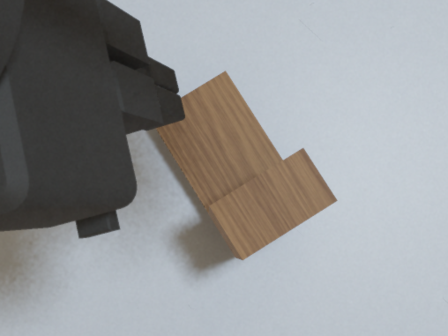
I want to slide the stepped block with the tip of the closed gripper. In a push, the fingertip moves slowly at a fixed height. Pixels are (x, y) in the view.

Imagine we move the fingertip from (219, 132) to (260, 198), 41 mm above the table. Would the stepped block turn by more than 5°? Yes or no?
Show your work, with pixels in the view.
In the view, it goes mostly down.
The center of mass is at (249, 187).
The push's line passes through the center of mass.
Pushing down, through the center of mass, slides it with almost no turn.
Answer: No
